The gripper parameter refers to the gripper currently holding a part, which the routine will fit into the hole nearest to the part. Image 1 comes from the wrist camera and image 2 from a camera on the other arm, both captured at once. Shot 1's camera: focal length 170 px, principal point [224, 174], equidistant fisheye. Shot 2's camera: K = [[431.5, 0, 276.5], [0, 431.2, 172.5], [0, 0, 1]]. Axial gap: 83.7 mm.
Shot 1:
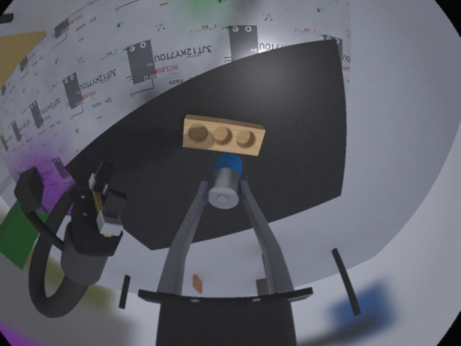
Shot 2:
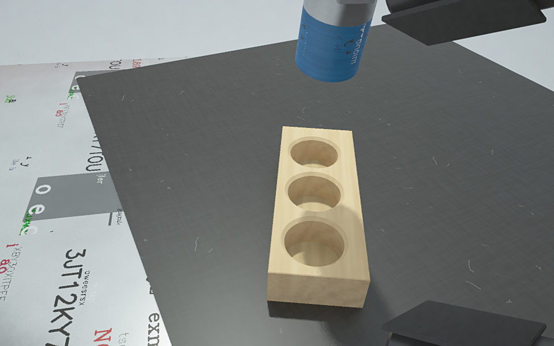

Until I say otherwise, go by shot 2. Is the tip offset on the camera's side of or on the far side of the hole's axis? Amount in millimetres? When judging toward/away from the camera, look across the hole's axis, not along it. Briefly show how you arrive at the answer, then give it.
Shot 2: tip at [326, 62], hole at [314, 190]
Shot 1: tip at [229, 163], hole at [222, 136]
Let g be the gap along the axis, d the offset away from shot 2's camera, and s the offset to the right in shot 2
s ≈ -1.8 mm
In shot 2 it looks 66.4 mm out along the axis: 0.75 g + 0.66 d = 66.4
In shot 1 it looks 5.5 mm across the axis (right is positive): 0.94 d - 0.33 s = 5.5
Solving: g = 83.9 mm, d = 5.2 mm
Final answer: Far side, 5.2 mm

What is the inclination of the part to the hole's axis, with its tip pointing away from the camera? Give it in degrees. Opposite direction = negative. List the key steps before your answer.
If it were straight, the part would be seen about 65° from end-on
It's seen about 56° from end-on
Its tail end leans 65 - 56 = 9° towards the camera, so its tip points away from the camera
Final answer: 9

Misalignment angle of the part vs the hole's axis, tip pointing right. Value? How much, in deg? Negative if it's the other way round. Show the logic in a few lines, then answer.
Tip at [326, 62]
30 mm back along its center line: [338, 9]
If it were straight, that would be at [333, 3]
The difference has a component of 5.0 px right
At about 2.14 px/mm, that's 5.0 / 2.14 = 2.3 mm
Its tail end leans asin(2.3 / 30) = 4° that way, so its tip points left
Final answer: -4
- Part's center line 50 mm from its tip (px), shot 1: [224, 191]
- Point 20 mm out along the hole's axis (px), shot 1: [222, 141]
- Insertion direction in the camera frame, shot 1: [-0.05, -0.60, 0.80]
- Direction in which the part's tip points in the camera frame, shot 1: [0.13, -0.63, 0.77]
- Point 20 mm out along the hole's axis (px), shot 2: [317, 165]
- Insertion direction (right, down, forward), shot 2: [-0.04, 0.77, 0.63]
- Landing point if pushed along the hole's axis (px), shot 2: [312, 184]
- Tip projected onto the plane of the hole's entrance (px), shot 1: [225, 136]
